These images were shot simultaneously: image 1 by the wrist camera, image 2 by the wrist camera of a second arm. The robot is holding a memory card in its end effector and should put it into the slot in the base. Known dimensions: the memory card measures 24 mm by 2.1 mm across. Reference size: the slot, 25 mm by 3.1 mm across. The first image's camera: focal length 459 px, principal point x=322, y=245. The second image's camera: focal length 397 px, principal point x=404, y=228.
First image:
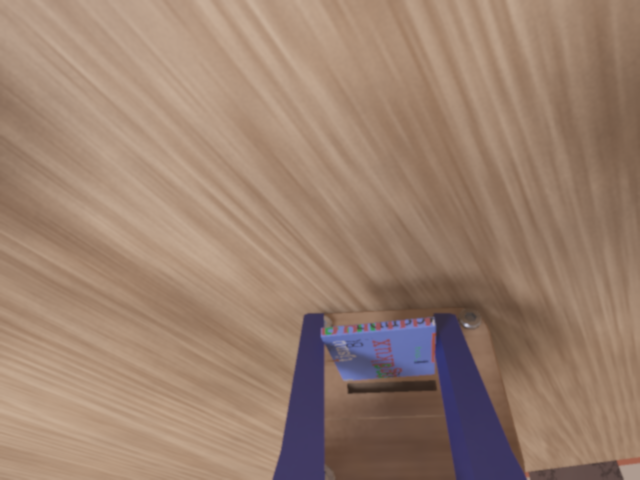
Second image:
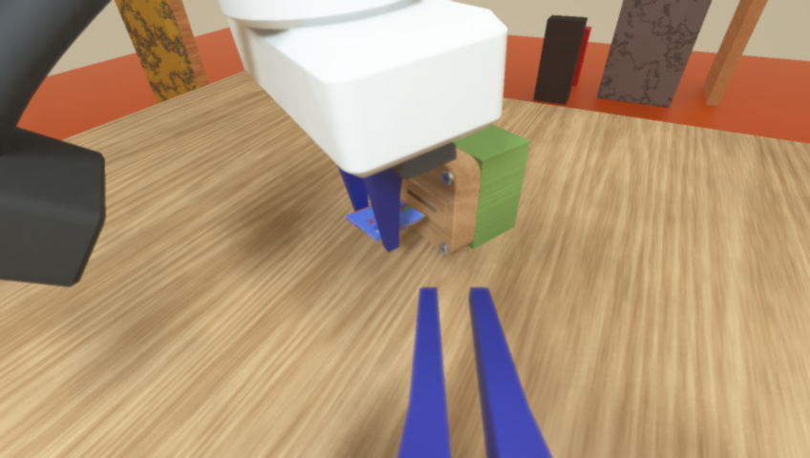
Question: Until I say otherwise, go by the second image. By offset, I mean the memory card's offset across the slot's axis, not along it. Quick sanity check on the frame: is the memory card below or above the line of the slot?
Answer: Below
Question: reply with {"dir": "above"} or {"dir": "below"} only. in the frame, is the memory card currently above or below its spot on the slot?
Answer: {"dir": "below"}
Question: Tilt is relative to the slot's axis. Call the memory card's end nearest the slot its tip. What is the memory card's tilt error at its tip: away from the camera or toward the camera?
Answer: The tip is off by 8.9° away from the camera.
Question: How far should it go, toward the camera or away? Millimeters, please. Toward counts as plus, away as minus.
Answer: -0.9 mm
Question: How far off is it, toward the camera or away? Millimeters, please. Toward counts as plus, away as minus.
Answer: +0.9 mm
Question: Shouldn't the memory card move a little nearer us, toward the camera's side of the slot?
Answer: No
